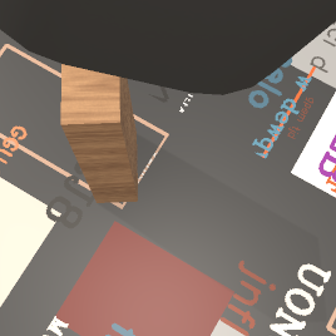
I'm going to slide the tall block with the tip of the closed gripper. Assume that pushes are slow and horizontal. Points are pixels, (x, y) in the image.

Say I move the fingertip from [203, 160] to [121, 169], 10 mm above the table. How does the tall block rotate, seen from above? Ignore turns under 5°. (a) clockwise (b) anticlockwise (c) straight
a
